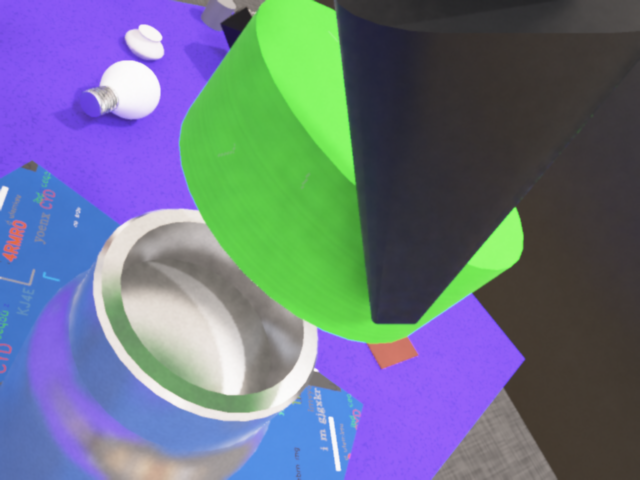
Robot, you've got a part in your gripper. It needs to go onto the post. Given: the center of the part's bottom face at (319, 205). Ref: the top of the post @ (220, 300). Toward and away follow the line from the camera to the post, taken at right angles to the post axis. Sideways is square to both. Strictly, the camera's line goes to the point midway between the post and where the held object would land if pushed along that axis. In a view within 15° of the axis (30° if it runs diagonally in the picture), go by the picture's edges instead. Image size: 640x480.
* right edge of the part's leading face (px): (426, 309)
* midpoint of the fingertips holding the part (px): (376, 176)
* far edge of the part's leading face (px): (360, 156)
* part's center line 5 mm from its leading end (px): (336, 187)
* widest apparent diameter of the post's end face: 238 px
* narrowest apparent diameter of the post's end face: 177 px
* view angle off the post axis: 44°
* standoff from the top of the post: 31.9 mm
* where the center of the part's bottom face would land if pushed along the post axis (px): (233, 300)
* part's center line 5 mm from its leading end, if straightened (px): (335, 187)
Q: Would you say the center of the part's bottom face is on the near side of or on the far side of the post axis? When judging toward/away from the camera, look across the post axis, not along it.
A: far side
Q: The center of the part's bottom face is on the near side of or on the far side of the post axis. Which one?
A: far side
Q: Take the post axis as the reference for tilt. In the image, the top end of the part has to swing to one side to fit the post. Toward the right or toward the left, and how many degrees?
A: Toward the left, 3°
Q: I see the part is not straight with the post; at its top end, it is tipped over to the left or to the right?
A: It is tipped to the right.
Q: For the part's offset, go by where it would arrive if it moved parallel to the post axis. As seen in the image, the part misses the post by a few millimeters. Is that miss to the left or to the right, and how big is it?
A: To the right, 2.1 mm
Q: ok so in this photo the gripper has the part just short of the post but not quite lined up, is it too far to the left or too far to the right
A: too far to the right
